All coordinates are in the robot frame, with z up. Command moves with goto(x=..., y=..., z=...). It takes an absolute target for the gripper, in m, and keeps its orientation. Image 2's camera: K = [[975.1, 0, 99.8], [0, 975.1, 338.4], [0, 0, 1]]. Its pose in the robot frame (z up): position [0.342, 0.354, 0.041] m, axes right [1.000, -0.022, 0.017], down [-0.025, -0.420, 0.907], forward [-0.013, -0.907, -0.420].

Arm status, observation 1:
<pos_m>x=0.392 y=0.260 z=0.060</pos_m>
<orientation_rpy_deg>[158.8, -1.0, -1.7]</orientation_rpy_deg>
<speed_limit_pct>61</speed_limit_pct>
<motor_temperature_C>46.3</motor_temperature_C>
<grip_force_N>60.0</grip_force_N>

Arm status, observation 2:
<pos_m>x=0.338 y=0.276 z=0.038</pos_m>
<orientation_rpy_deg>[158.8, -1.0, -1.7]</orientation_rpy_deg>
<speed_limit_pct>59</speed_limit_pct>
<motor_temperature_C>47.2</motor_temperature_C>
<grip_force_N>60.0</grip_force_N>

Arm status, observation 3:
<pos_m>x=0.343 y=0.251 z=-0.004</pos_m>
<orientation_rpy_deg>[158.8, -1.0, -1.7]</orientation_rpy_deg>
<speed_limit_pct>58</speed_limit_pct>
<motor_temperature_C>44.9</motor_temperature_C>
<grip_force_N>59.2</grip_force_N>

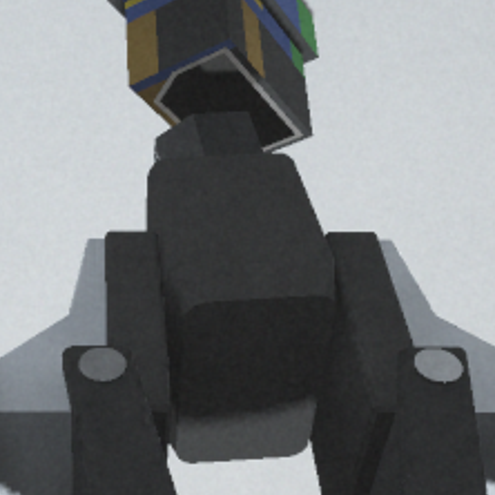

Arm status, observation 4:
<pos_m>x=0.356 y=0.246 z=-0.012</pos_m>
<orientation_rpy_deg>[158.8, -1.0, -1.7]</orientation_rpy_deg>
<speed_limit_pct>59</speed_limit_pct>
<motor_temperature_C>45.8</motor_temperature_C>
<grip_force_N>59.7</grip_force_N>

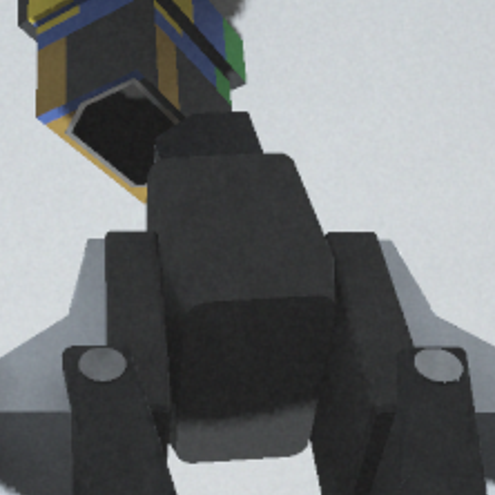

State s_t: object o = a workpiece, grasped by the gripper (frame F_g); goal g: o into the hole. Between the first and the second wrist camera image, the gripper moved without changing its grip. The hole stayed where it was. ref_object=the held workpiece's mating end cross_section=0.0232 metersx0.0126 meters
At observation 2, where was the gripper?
x=0.338 y=0.276 z=0.038

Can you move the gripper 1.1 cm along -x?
goto(x=0.345, y=0.246, z=-0.012)
